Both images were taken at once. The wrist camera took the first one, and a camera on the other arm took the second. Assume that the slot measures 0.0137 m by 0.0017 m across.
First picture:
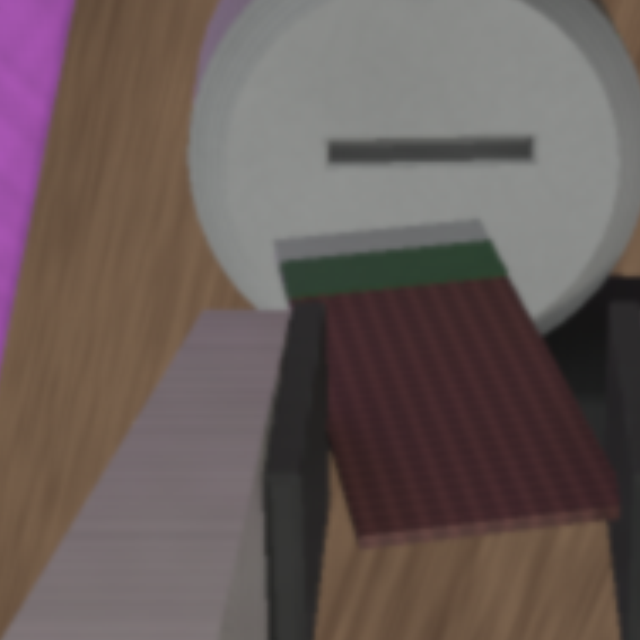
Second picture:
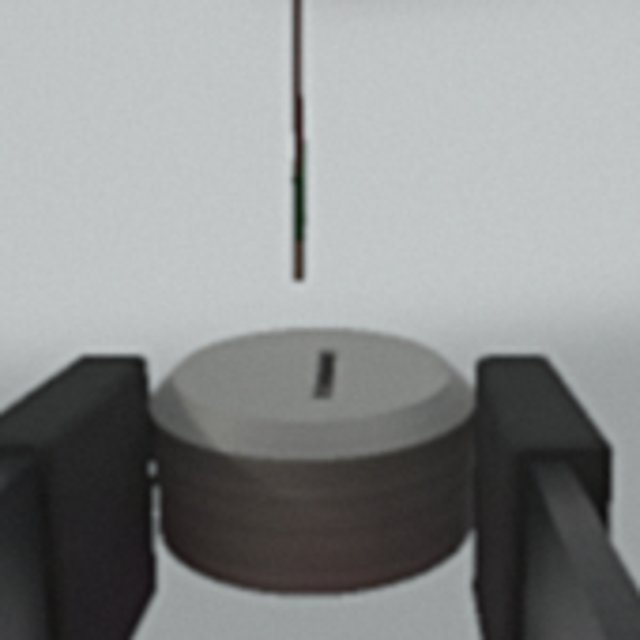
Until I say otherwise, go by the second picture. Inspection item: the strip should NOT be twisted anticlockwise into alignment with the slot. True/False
True

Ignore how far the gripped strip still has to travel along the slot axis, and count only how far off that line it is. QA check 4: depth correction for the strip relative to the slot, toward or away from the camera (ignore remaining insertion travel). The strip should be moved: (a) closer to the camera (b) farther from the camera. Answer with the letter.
a

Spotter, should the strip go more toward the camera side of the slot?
Yes

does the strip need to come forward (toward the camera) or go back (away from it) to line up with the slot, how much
forward, 4.1 mm

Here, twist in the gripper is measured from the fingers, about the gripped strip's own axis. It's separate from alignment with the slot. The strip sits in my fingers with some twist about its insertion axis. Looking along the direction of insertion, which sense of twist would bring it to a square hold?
Clockwise

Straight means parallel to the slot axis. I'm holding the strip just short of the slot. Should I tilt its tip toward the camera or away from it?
Toward the camera.

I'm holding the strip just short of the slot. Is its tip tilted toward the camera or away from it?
Away from the camera.

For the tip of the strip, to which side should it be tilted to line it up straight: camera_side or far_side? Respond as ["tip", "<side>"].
["tip", "camera_side"]

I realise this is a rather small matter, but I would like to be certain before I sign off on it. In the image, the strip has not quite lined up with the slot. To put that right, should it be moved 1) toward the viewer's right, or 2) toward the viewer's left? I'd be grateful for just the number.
1
